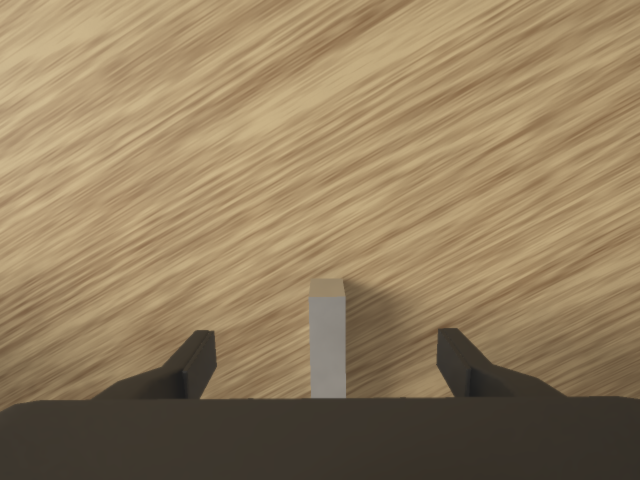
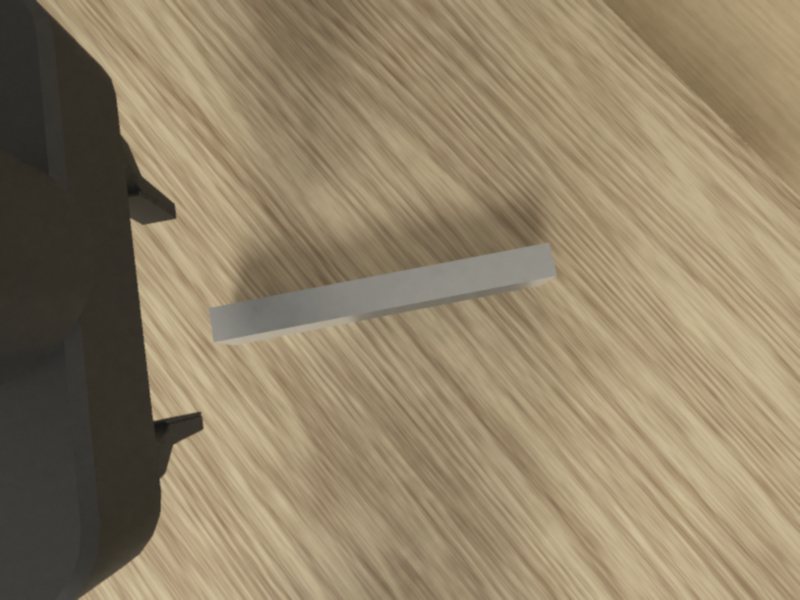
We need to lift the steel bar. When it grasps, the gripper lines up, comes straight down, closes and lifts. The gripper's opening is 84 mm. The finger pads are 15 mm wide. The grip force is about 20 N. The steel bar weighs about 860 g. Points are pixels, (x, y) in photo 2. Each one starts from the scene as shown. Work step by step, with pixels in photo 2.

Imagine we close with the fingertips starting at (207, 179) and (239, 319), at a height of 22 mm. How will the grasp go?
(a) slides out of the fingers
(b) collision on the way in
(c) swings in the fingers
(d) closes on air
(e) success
Way in: a finger hits the steel bar at (246, 317).
Answer: b

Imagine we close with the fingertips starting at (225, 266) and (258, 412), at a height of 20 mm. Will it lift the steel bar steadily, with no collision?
Way in: clear.
The fingers overlap it by 12 mm from their tips.
Width at the pads: 18 mm
Once gripped, the pads press on it head-on.
Weight: about 860 g
Center of mass: (384, 296), 83 mm horizontally from the middle of where it's gripped
That's more twist than the pads can resist.
Answer: No.

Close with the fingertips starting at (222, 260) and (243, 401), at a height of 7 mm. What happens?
Way in: clear.
The fingers overlap it by 24 mm from their tips.
Width at the pads: 18 mm
Once gripped, the pads press on it head-on.
Weight: about 860 g
Center of mass: (384, 296), 90 mm horizontally from the middle of where it's gripped
That's more twist than the pads can resist.
Answer: It swings in the fingers, since they grip too far from its center of mass.
